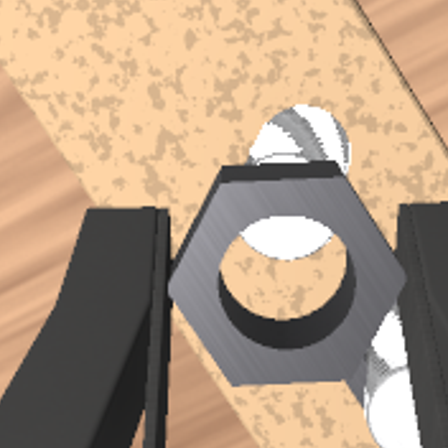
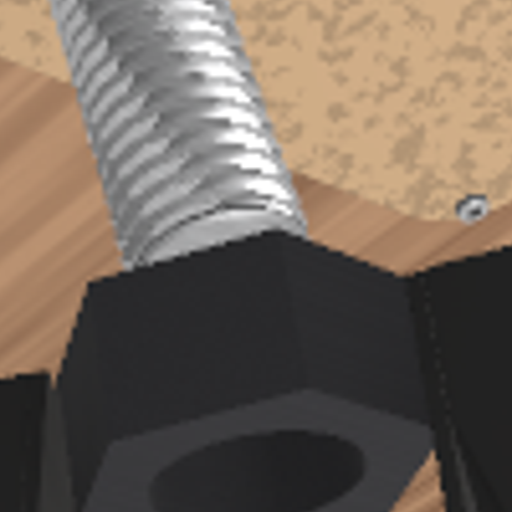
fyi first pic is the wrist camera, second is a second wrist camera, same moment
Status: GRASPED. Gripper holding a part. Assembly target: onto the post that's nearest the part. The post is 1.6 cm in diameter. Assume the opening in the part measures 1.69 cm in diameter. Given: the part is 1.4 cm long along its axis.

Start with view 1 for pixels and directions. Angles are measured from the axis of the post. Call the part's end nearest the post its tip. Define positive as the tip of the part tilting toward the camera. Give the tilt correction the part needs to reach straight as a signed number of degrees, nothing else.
4
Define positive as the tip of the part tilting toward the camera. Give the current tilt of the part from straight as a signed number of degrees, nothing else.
-4
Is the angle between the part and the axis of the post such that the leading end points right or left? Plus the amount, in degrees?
Left, 6°
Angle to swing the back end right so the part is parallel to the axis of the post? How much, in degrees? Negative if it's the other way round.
-6
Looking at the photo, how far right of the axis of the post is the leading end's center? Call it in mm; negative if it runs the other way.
1.7
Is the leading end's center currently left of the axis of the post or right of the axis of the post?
Right
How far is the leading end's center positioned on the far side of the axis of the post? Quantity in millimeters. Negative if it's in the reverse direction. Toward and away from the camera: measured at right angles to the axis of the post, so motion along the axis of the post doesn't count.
4.5
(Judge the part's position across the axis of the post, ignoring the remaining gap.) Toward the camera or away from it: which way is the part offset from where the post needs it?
Away
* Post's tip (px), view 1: [285, 207]
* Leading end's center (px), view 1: [283, 257]
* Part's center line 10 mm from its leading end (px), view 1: [285, 276]
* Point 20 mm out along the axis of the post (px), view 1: [272, 246]
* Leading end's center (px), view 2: [230, 326]
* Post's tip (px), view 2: [223, 271]
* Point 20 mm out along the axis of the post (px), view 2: [286, 475]
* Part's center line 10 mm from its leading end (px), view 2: [250, 439]
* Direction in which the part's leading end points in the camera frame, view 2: [-0.15, -0.87, 0.47]
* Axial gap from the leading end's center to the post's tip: 8.3 mm
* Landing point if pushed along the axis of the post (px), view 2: [204, 243]
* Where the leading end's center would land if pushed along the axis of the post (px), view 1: [287, 241]
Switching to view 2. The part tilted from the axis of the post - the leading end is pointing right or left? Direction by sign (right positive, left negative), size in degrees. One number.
6
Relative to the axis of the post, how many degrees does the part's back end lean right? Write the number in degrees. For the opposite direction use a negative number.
-6
